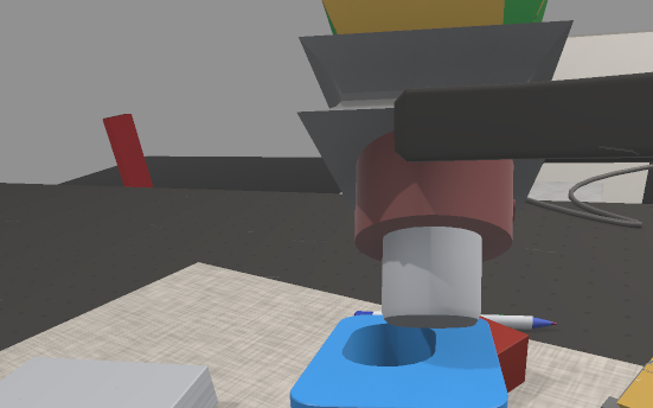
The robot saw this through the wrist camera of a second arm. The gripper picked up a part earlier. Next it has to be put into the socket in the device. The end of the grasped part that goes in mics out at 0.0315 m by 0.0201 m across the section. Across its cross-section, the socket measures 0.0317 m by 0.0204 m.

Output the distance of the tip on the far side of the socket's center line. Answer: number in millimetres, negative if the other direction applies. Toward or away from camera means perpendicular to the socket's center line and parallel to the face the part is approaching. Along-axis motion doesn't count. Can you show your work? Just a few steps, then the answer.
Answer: Tip at [431, 322], socket at [391, 342]
Gap along the axis ≈ 6.1 mm
Pushed straight in, it lands at [430, 349]
Its miss has a component of 7.3 px closer to the camera
Scale that way ≈ 1.41 px/mm
Offset = 7.3 / 1.41 = 5.2 mm
Answer: -5.2
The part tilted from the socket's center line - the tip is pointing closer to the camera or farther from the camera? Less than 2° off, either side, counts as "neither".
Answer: closer
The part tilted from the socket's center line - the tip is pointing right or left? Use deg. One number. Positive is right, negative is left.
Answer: -1
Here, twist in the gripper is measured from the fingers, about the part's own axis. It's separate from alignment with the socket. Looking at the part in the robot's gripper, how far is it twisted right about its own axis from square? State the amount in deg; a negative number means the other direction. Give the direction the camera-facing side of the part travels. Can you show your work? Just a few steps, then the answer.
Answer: Across its tip, its midline runs from [386, 321] to [476, 322]
Square in the fingers, that would run from [386, 321] to [476, 322]
So it's rolled about 0°
Answer: 0
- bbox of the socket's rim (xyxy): [342, 323, 436, 366]
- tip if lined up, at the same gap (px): [390, 316]
